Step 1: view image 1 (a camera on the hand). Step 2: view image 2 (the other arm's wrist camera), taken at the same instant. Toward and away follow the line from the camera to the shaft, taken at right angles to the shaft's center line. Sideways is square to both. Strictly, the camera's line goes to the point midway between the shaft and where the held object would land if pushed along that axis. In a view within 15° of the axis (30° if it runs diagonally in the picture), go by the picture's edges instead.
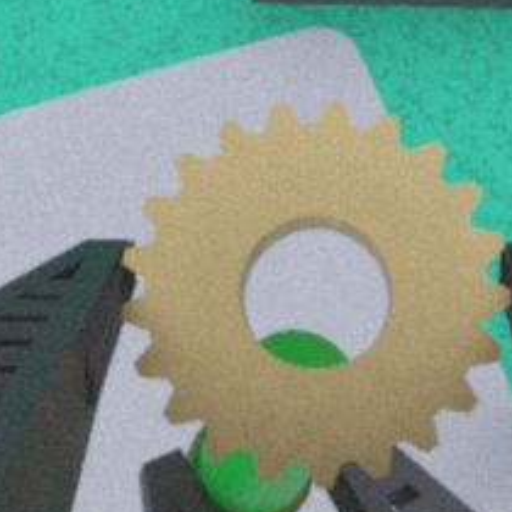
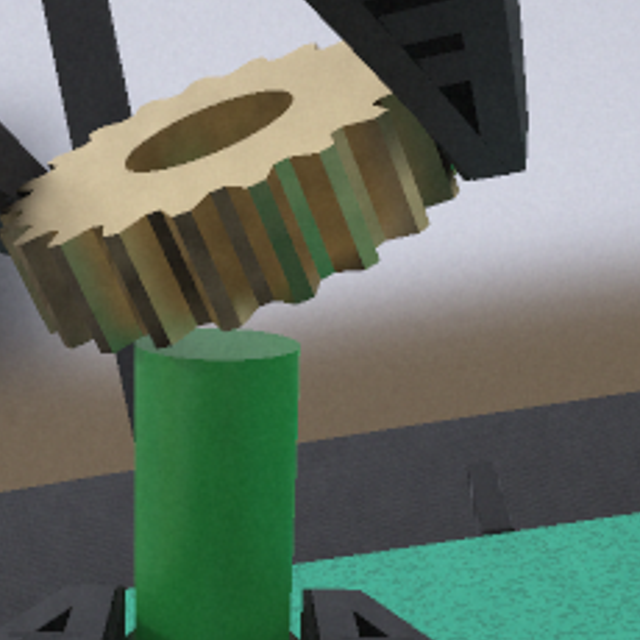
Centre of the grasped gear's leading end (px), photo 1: (316, 300)
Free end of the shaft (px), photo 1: (299, 385)
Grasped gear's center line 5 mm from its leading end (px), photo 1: (315, 295)
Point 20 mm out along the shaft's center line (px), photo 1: (361, 281)
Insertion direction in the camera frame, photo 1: [-0.26, 0.50, 0.83]
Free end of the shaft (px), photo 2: (217, 343)
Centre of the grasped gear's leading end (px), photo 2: (252, 230)
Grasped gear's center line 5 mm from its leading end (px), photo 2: (224, 167)
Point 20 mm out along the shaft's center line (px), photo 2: (223, 43)
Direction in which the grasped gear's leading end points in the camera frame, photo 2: [0.38, 0.77, 0.51]
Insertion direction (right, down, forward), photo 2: [-0.02, 0.94, 0.34]
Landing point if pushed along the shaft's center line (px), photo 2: (249, 331)
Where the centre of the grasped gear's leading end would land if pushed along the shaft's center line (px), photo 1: (297, 335)
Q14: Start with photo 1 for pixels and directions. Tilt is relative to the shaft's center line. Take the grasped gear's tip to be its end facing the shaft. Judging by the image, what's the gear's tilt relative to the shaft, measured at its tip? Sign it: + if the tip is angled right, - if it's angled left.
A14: 2.2°
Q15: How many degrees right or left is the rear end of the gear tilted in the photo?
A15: 2.2° left.
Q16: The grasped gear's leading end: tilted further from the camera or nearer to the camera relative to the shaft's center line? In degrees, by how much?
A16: Further, 26.7 deg
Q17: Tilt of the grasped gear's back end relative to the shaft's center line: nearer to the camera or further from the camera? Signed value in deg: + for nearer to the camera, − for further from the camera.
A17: 26.7
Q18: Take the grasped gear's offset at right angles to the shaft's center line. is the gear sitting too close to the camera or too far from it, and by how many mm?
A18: too far from the camera, 4.3 mm
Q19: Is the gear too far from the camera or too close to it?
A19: Too far from the camera, by 4.3 mm.
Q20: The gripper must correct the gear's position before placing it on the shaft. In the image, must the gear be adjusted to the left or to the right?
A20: To the right
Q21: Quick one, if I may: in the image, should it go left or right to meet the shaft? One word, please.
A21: right
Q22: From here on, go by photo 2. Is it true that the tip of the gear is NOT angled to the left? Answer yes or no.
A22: yes
